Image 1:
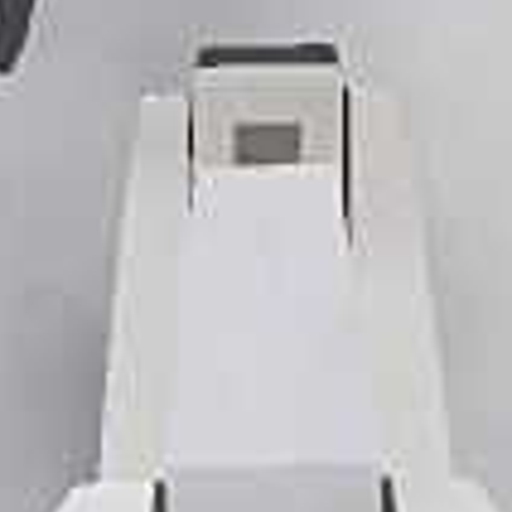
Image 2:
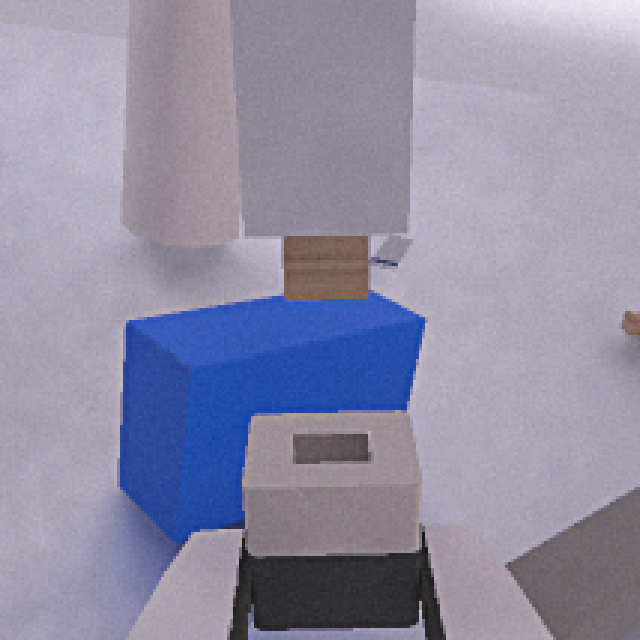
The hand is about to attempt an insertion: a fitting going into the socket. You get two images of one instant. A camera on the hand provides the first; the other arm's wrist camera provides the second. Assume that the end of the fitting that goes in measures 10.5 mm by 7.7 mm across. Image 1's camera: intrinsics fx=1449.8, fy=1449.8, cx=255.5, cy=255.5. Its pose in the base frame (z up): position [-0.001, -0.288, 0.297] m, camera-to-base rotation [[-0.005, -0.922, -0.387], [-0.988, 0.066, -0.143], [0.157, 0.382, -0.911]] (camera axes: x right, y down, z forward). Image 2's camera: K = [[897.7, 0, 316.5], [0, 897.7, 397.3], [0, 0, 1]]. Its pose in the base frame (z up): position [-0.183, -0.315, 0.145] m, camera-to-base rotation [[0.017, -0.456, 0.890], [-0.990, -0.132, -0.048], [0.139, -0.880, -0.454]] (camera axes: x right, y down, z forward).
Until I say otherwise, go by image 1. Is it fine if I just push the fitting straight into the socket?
Yes. It's lined up and straight, so push it straight in.
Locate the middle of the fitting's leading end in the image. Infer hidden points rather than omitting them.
(267, 200)
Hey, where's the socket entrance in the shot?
(268, 148)
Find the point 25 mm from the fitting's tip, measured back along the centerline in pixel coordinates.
(268, 273)
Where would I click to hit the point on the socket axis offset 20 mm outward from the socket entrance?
(267, 192)
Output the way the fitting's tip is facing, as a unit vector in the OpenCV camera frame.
[0.00, -0.40, 0.92]
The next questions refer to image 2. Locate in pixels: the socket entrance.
(331, 446)
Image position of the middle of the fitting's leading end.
(326, 289)
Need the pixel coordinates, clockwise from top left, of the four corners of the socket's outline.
(293, 434), (368, 432), (371, 460), (291, 462)
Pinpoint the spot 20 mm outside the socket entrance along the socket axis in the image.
(327, 314)
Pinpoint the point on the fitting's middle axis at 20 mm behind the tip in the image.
(324, 129)
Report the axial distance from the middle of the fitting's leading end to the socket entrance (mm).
23
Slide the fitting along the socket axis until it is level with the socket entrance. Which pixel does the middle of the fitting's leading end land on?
(330, 447)
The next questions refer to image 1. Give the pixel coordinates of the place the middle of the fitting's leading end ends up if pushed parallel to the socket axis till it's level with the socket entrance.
(268, 148)
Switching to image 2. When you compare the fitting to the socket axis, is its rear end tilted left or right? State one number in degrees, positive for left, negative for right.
-1
